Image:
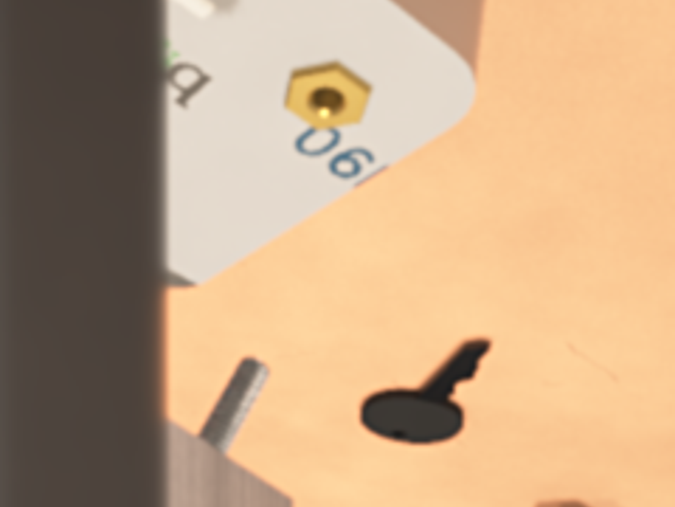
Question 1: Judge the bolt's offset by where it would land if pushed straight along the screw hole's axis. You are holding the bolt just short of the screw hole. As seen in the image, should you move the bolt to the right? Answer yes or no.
Yes
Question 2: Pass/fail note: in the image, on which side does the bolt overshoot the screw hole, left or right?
Left
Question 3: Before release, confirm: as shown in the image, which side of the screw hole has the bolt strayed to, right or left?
Left
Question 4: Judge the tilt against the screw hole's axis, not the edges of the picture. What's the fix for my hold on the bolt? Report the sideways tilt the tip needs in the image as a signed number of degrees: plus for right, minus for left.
-14°
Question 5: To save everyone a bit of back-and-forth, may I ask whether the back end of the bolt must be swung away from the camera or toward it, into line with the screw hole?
Away
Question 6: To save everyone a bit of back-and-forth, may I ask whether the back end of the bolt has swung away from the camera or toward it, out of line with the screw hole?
Toward
